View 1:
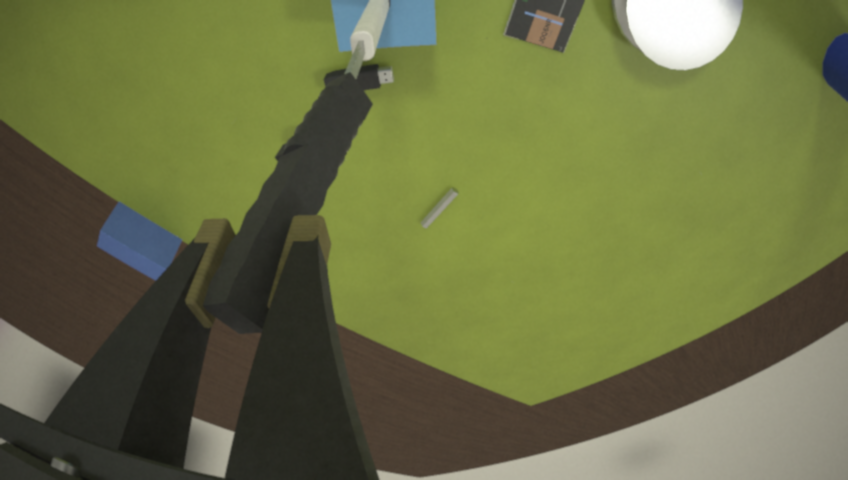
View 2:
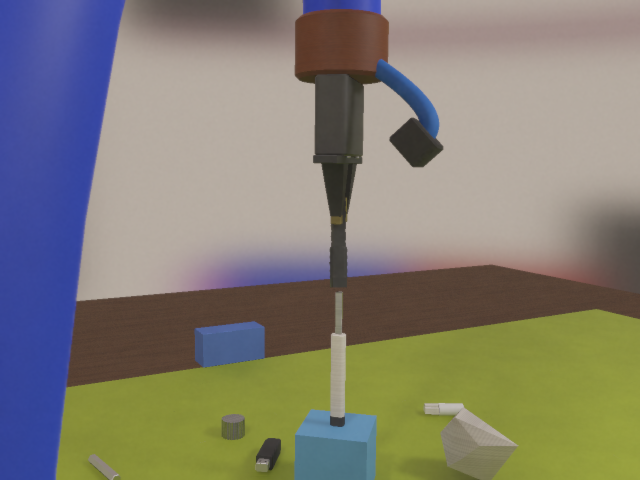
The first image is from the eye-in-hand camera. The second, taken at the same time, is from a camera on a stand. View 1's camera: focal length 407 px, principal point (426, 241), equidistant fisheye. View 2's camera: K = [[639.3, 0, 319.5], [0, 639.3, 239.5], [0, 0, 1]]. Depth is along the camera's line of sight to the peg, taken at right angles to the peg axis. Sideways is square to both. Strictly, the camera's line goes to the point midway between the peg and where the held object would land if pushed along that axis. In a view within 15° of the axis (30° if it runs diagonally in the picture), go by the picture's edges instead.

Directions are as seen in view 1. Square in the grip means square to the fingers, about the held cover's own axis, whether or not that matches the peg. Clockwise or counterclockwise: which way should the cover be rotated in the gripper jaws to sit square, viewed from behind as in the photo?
Clockwise

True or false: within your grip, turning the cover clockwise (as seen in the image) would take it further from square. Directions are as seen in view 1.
False

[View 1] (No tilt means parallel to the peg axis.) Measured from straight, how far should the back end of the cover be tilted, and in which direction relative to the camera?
7°, toward the camera

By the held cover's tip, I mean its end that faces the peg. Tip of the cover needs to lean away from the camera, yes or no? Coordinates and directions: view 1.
Yes

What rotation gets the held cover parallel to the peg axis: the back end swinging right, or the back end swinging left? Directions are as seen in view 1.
Right

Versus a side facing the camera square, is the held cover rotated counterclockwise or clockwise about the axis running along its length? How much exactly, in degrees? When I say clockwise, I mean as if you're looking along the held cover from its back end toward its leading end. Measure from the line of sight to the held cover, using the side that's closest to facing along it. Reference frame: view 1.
28° clockwise

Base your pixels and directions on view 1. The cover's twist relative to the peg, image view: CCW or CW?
CCW

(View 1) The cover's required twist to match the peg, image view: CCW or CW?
CW
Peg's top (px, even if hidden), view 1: (346, 87)
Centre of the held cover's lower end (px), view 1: (350, 93)
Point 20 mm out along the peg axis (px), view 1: (333, 122)
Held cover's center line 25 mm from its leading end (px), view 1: (319, 145)
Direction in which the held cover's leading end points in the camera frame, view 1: [0.17, -0.77, 0.62]
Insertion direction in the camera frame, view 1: [0.00, -0.74, 0.67]
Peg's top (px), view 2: (339, 291)
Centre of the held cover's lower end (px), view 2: (338, 287)
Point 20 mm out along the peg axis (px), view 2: (339, 267)
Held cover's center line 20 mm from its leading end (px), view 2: (338, 262)
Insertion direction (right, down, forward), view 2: [-0.01, 0.99, 0.12]
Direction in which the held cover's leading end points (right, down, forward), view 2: [0.00, 1.00, -0.06]
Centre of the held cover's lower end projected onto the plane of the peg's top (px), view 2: (338, 292)
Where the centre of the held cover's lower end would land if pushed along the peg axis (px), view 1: (352, 87)

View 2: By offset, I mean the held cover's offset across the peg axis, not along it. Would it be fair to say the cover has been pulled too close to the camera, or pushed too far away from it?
pulled

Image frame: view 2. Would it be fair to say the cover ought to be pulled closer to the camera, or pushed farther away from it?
pushed
